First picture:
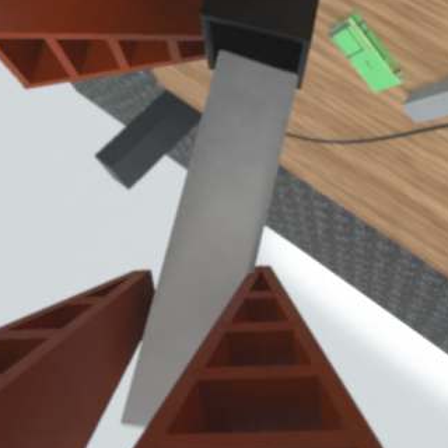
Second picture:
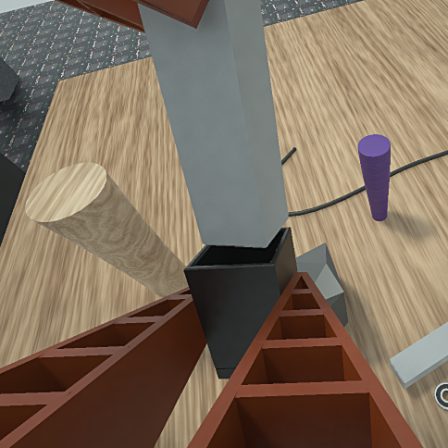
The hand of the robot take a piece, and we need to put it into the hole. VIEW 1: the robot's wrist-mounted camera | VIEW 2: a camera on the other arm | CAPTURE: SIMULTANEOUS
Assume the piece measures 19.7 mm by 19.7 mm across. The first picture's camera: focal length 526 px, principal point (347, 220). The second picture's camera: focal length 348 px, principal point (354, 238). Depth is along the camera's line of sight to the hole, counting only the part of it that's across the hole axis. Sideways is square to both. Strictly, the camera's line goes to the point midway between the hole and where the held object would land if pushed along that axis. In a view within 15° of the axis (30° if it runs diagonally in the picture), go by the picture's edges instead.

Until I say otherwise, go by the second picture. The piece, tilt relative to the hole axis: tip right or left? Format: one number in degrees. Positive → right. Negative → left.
-1
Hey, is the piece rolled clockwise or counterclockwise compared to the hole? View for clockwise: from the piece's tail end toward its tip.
Clockwise
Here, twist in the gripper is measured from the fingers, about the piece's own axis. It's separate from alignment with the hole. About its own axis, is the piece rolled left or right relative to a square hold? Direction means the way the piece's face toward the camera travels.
Left
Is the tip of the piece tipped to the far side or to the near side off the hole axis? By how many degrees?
Far side, 2°
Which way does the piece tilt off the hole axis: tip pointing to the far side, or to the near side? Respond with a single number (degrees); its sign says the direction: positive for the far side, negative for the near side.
2
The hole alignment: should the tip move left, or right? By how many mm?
Left, 2.7 mm
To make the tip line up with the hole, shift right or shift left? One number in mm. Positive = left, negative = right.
2.7
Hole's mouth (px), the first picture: (255, 56)
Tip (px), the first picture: (254, 76)
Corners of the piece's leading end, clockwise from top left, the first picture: (223, 49), (295, 73), (281, 99), (216, 79)
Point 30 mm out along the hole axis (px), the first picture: (232, 165)
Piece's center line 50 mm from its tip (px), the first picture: (208, 264)
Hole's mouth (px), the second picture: (242, 245)
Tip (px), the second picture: (248, 232)
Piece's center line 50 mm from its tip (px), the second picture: (213, 50)
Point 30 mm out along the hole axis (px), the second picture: (220, 150)
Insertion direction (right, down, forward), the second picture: [0.06, 0.90, 0.44]
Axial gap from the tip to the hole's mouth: 4.2 mm
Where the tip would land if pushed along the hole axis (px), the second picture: (251, 244)
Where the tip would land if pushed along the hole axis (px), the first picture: (257, 62)
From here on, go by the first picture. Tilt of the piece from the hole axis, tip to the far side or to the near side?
Near side
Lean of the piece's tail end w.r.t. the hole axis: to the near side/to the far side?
Far side
